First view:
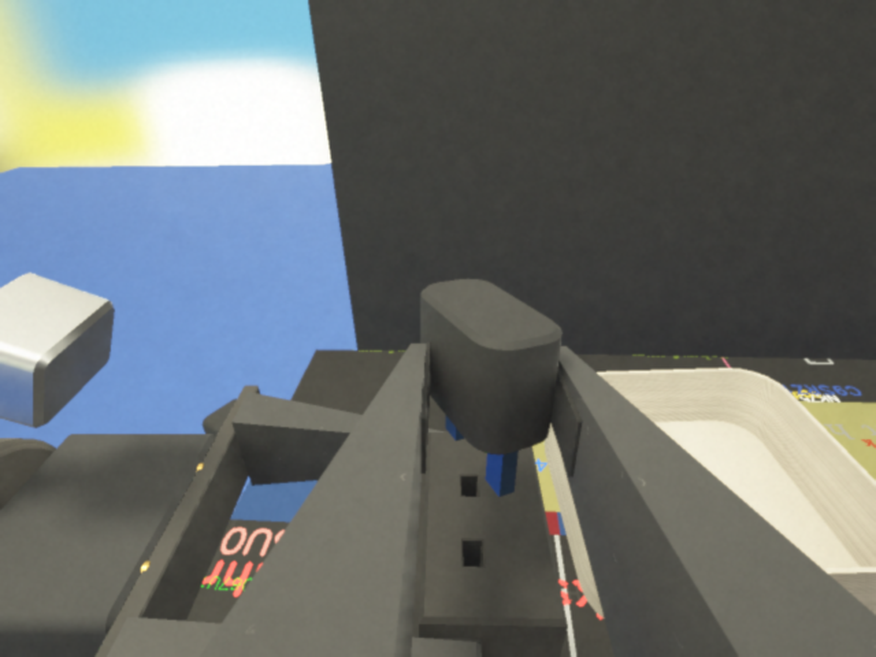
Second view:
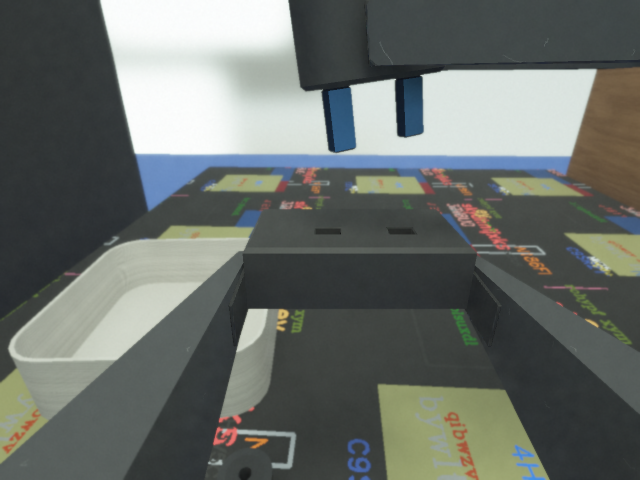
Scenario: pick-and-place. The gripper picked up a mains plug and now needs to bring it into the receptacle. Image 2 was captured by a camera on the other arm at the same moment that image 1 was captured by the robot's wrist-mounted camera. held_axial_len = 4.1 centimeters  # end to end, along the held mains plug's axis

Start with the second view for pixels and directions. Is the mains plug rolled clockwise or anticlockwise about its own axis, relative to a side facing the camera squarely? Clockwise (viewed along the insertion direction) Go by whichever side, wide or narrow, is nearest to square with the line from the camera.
anticlockwise
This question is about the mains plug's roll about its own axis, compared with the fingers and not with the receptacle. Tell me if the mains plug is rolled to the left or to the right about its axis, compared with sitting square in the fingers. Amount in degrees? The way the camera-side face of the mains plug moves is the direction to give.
right, 25.4°
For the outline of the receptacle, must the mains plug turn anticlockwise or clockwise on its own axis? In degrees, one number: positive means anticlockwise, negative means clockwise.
-25.4
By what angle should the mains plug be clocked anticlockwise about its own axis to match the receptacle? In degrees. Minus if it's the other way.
-25.4
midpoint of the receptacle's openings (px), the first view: (471, 516)
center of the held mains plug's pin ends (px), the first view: (476, 458)
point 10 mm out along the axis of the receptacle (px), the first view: (472, 493)
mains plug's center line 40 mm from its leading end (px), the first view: (485, 311)
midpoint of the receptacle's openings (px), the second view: (364, 230)
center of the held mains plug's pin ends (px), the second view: (377, 143)
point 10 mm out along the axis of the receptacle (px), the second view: (366, 198)
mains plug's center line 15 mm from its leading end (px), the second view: (373, 83)
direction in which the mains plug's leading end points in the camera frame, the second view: [0.13, 0.91, 0.39]
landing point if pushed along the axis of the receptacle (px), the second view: (372, 230)
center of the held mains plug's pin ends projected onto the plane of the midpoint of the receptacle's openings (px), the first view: (472, 523)
